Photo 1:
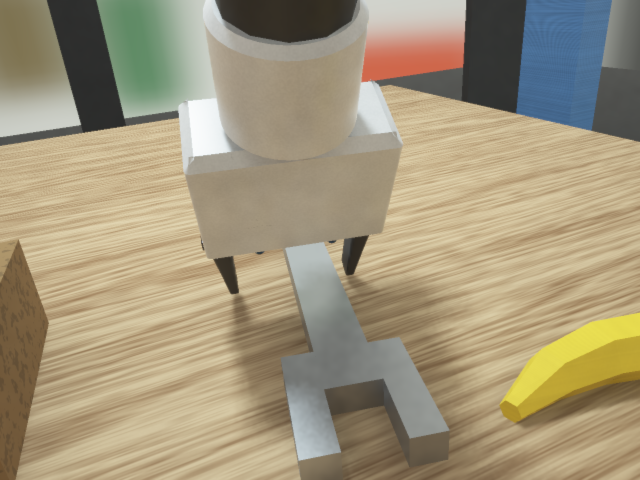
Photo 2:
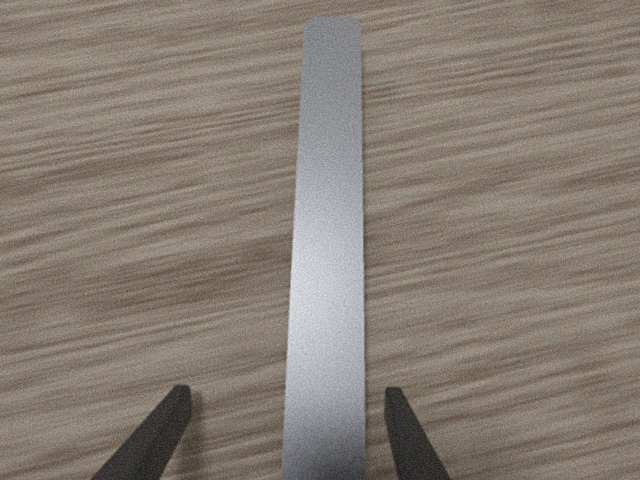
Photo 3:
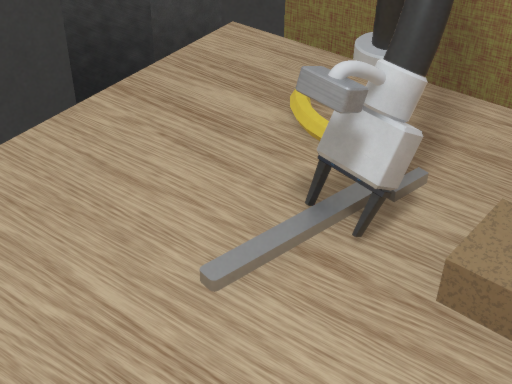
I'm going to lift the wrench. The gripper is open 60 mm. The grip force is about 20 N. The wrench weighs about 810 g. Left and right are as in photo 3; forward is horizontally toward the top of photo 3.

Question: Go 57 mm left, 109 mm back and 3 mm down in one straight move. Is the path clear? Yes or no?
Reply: No
